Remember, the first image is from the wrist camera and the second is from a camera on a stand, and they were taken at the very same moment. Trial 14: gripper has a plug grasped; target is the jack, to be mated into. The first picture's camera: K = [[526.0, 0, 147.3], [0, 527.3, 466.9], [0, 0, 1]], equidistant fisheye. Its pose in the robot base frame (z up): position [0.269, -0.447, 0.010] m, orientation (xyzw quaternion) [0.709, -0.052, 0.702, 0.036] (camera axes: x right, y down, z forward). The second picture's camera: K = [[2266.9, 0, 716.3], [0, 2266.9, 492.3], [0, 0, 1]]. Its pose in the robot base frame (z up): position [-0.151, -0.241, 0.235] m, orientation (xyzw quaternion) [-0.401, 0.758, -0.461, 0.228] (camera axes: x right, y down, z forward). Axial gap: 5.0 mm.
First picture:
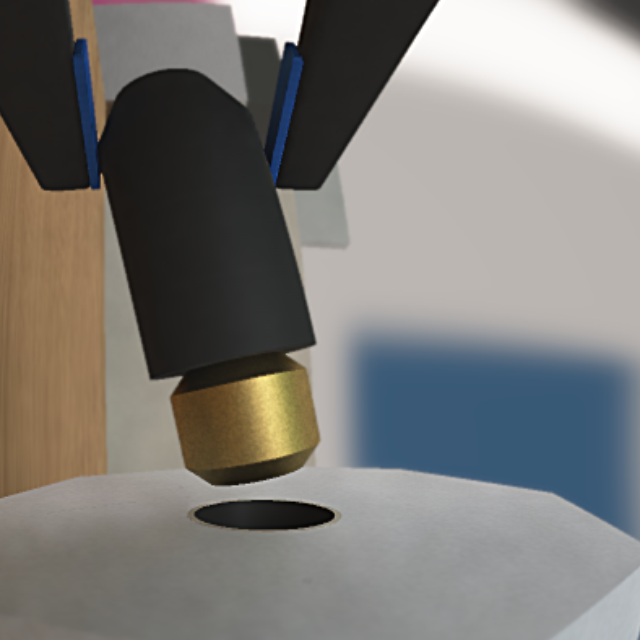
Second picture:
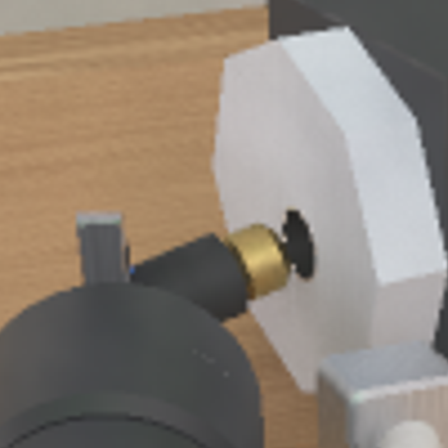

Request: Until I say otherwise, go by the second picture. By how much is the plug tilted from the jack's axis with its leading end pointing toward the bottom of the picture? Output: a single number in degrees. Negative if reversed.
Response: -10
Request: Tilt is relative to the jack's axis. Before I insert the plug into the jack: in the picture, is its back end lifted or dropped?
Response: Dropped
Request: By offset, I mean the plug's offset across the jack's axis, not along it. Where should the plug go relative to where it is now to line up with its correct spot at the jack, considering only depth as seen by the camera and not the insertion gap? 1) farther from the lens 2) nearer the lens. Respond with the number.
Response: 2
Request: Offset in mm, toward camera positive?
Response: -0.9 mm
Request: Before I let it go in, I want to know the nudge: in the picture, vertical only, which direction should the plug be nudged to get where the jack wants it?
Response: Up
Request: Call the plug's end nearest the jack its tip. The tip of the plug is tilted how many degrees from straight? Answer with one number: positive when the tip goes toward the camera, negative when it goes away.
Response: +5°
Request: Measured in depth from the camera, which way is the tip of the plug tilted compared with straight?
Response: Toward the camera
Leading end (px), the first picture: [256, 473]
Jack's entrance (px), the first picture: [264, 513]
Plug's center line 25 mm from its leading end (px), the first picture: [213, 276]
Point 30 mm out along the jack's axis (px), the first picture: [260, 271]
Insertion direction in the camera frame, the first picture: [0.02, 0.99, 0.12]
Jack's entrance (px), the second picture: [298, 244]
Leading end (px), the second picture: [279, 251]
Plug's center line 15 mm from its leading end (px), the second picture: [224, 274]
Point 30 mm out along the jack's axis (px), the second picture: [184, 269]
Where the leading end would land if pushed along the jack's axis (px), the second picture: [298, 247]
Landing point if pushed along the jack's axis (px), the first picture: [256, 512]
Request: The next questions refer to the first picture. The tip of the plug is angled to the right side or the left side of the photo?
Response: It is angled to the right side.
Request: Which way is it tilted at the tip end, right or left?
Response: right
